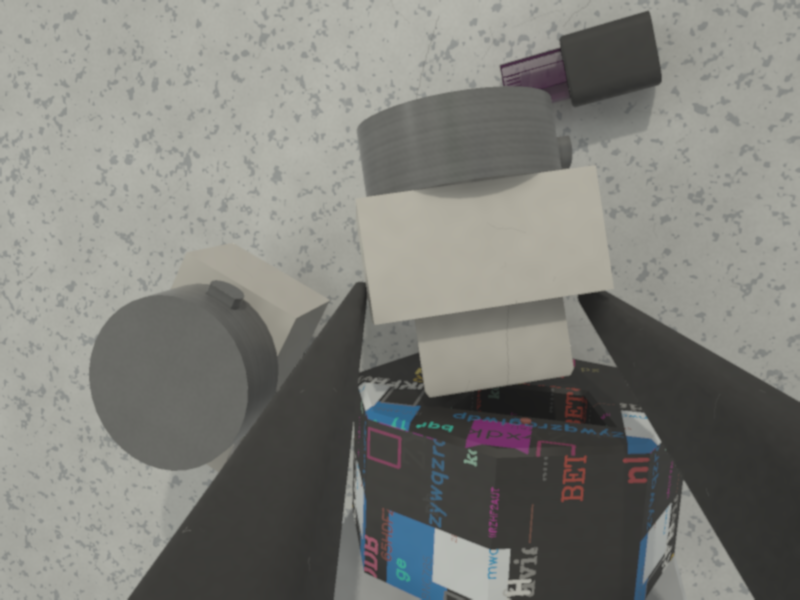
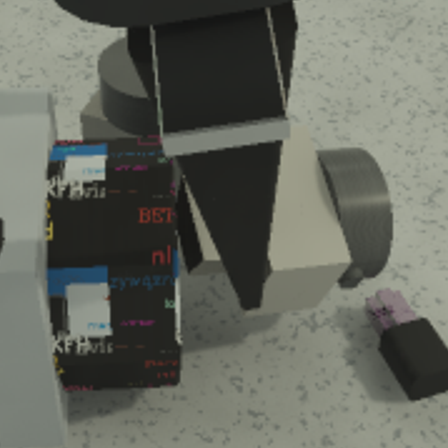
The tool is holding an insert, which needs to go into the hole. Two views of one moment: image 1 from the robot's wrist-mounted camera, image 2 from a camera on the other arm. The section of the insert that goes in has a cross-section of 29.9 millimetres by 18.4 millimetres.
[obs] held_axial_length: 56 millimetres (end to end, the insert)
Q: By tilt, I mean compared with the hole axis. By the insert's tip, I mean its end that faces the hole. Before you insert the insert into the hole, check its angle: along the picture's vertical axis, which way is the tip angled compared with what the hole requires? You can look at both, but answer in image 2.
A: Down
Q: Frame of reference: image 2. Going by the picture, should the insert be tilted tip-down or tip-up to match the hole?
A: tip-up
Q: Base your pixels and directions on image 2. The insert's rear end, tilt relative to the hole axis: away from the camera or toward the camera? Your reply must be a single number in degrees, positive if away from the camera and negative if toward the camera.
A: 15
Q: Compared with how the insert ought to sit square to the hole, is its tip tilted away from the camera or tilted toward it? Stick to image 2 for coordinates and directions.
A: Toward it
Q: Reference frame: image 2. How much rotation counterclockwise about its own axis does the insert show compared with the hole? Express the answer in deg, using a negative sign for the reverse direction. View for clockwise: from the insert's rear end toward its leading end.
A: 18
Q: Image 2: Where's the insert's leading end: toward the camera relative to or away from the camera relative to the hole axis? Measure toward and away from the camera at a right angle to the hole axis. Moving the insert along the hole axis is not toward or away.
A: Away
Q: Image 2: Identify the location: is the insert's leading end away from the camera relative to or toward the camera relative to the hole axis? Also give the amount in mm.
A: Away, 4.9 mm
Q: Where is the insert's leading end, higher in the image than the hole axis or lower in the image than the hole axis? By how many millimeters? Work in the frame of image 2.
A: Higher, 6.6 mm
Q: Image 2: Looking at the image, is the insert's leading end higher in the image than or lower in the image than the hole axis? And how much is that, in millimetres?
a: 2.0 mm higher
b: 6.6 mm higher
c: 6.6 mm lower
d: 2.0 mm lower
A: b
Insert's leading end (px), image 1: [491, 381]
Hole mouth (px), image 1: [529, 399]
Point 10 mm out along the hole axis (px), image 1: [533, 353]
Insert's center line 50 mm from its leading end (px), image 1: [457, 146]
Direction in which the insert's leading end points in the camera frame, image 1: [0.15, 0.99, 0.00]
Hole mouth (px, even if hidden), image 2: [175, 253]
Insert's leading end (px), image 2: [186, 230]
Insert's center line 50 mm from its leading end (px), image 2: [342, 214]
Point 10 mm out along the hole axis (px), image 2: [210, 251]
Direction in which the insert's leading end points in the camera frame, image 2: [-0.96, 0.10, -0.26]
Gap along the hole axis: 3.6 mm
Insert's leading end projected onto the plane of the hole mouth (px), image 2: [174, 230]
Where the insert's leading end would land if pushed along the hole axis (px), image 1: [490, 397]
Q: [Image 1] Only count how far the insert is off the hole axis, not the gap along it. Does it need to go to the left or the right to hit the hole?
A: right
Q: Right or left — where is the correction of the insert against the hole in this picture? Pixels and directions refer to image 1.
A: Right
